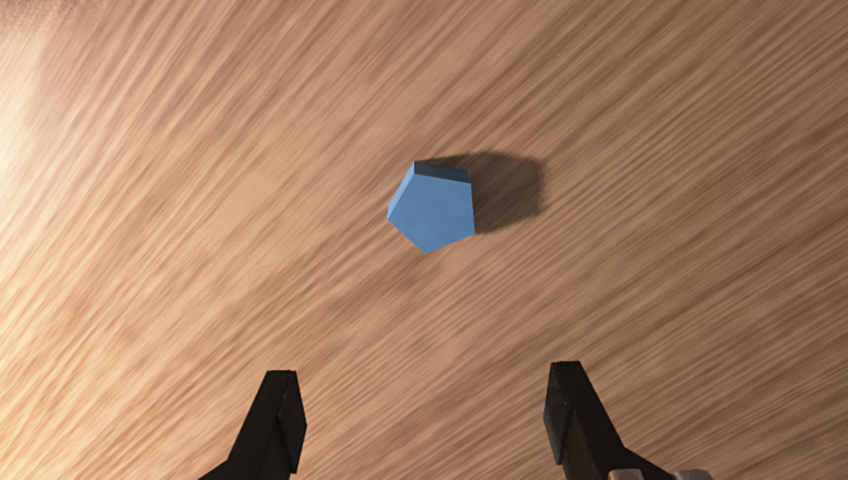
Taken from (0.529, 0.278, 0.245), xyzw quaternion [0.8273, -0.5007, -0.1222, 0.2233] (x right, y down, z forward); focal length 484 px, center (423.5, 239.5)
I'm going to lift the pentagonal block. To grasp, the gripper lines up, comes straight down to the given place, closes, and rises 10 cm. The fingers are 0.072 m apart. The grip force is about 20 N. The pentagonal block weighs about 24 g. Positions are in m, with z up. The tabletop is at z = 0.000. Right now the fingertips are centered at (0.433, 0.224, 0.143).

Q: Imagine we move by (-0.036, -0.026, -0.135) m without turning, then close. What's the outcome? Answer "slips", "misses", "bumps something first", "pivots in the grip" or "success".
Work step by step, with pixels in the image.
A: Open fingertips: (367, 272) and (491, 268)
Their height above the table: 0.008 m
Way in: clear.
Between the pads: nothing. They close 0.005 m to the side of it.
Answer: misses

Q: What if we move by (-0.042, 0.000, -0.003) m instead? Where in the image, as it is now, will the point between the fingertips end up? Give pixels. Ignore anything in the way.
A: (366, 467)

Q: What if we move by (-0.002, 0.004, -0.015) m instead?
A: (409, 358)

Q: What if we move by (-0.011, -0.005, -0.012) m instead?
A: (420, 392)

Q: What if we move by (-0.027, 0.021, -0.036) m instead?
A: (339, 348)

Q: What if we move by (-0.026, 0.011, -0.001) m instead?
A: (353, 434)

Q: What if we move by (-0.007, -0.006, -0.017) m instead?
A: (428, 376)
